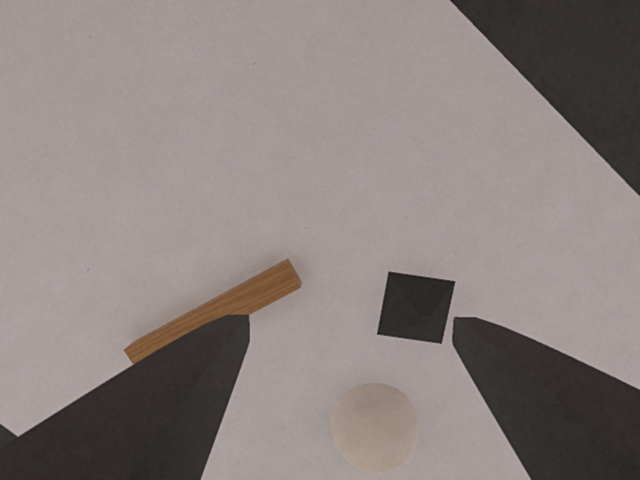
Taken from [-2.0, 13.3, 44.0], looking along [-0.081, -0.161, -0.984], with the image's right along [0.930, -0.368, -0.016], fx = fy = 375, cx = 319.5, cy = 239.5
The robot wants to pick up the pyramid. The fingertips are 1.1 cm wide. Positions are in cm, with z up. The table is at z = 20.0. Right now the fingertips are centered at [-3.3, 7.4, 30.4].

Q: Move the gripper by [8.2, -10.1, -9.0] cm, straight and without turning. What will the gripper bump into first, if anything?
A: Nothing

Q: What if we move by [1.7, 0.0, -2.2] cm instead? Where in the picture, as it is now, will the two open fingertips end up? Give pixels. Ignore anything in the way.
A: [294, 294] and [472, 296]

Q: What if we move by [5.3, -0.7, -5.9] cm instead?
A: [368, 260] and [515, 261]

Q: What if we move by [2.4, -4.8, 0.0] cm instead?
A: [351, 411] and [547, 414]

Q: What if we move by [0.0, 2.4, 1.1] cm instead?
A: [215, 278] and [440, 280]
